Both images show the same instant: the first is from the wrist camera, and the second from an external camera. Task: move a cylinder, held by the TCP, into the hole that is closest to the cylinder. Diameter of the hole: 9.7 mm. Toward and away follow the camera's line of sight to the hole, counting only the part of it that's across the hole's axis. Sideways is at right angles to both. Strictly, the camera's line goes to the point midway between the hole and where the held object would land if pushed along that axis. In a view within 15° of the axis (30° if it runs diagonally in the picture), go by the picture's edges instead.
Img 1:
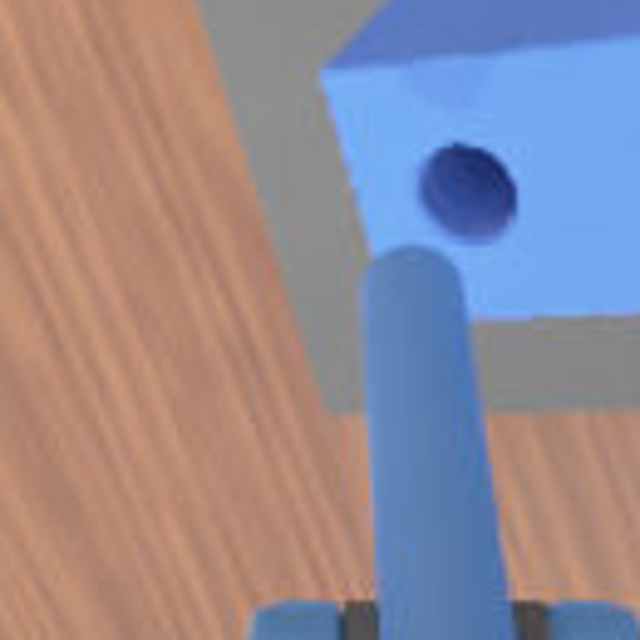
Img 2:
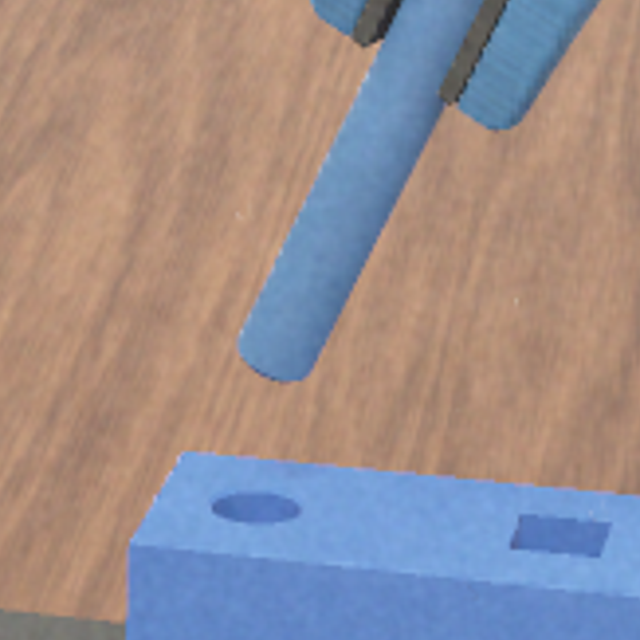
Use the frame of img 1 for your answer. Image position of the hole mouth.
(465, 194)
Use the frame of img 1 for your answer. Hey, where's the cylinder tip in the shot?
(410, 283)
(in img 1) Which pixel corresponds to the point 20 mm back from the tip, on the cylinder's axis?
(425, 427)
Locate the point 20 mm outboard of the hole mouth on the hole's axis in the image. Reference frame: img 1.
(386, 303)
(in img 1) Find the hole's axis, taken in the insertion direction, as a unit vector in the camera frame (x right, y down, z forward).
[0.40, -0.39, 0.83]
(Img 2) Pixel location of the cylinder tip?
(270, 362)
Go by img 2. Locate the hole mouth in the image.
(256, 504)
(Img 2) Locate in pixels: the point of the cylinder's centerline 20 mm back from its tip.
(345, 211)
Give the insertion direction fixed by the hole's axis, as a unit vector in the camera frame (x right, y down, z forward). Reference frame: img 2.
[0.03, 0.88, 0.48]
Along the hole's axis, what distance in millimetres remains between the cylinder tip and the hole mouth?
16.7 mm
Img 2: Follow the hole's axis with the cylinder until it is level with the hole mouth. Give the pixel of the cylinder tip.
(264, 505)
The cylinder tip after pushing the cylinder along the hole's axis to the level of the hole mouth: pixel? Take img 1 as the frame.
(474, 193)
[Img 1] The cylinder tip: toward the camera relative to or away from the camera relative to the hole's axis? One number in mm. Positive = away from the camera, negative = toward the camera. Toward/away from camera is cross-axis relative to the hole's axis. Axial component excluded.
-0.6
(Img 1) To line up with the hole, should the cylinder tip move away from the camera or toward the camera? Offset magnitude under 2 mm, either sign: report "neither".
neither
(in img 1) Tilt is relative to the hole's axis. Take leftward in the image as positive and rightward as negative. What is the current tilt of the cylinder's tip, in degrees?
21°
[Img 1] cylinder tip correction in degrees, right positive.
21
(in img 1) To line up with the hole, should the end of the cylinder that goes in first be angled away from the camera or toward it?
toward
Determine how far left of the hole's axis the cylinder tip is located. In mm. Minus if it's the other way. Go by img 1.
-0.6
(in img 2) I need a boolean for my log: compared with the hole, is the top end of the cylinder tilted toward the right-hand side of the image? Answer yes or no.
yes
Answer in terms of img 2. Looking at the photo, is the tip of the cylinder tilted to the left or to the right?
To the left.
